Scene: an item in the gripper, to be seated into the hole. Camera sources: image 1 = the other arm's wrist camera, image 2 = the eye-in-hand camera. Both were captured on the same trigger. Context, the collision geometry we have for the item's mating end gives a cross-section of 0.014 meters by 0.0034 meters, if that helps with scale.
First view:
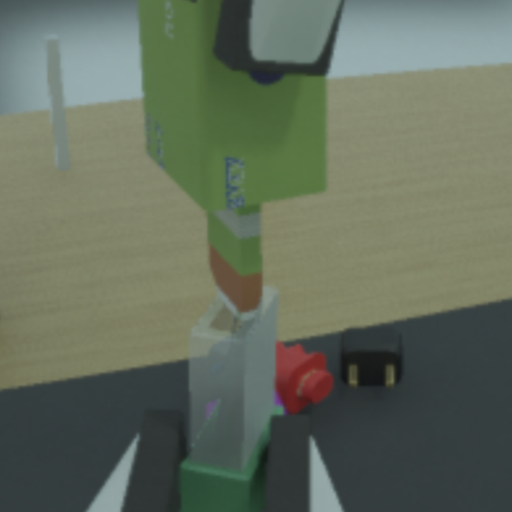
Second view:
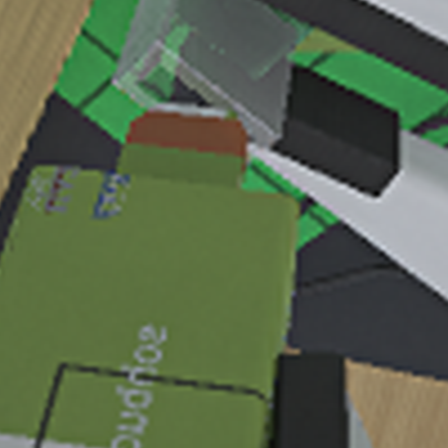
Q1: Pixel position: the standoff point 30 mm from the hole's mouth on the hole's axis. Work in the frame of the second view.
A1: [154, 276]
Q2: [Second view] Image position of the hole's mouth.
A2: [195, 111]
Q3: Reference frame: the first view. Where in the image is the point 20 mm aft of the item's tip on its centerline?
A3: [231, 187]
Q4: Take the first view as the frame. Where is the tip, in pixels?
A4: [236, 307]
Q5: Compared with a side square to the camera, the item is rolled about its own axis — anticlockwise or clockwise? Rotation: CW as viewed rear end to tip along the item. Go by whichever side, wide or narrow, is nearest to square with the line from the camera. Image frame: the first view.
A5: anticlockwise
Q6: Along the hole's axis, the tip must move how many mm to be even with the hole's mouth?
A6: 0.3 mm
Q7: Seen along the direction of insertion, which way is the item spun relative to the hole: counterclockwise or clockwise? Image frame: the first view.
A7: It's spun counterclockwise.
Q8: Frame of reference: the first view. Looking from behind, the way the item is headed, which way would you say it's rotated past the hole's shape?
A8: Counterclockwise.
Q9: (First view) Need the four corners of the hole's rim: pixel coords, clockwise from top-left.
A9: [236, 286], [262, 290], [235, 332], [207, 328]
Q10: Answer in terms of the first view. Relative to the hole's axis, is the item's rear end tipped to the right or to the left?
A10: left
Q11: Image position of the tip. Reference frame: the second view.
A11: [196, 113]
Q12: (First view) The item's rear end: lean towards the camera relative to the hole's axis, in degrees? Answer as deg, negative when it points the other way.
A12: 0
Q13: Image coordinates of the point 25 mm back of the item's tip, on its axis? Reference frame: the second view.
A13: [160, 256]
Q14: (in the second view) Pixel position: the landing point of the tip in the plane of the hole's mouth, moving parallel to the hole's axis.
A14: [196, 112]
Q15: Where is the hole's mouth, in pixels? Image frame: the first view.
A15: [236, 308]
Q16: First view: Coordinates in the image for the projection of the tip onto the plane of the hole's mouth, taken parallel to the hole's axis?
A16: [236, 309]
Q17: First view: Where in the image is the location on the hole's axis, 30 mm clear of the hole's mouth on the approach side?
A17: [240, 124]
